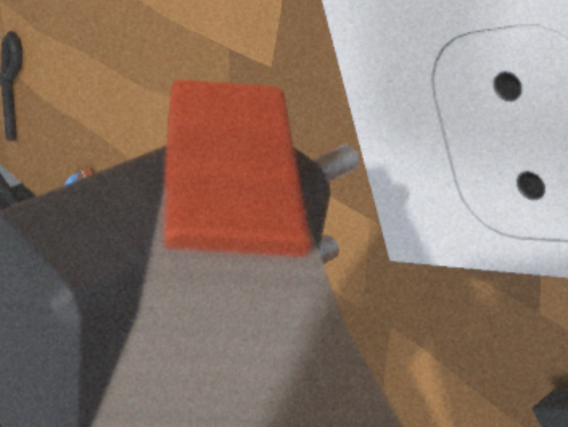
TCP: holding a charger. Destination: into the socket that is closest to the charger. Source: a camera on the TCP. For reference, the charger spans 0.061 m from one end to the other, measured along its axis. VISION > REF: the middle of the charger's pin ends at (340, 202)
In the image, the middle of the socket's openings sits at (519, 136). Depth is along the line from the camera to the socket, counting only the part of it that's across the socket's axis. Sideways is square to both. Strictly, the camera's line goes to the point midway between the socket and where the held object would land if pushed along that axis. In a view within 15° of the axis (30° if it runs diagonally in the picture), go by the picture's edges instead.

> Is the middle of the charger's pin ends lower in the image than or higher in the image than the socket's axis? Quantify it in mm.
Higher, 6 mm

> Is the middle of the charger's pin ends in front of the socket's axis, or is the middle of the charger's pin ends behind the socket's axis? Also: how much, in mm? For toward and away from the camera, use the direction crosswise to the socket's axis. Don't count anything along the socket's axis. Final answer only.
Behind, 12 mm

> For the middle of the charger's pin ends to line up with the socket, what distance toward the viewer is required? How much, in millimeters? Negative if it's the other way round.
12

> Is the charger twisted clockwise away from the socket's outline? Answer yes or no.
Yes

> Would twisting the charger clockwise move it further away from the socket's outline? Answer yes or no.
Yes

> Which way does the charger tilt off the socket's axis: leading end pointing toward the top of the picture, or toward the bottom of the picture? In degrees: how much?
Down, 2 degrees

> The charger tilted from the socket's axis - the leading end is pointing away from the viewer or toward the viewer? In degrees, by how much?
Toward, 1 degree
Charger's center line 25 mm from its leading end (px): (231, 259)
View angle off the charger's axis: 49 degrees
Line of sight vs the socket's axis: 36 degrees
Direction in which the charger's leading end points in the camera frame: [0.76, -0.28, 0.58]
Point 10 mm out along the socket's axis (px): (489, 154)
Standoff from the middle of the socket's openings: 35 mm
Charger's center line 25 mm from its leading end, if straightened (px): (235, 262)
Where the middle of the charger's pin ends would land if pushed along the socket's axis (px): (457, 136)
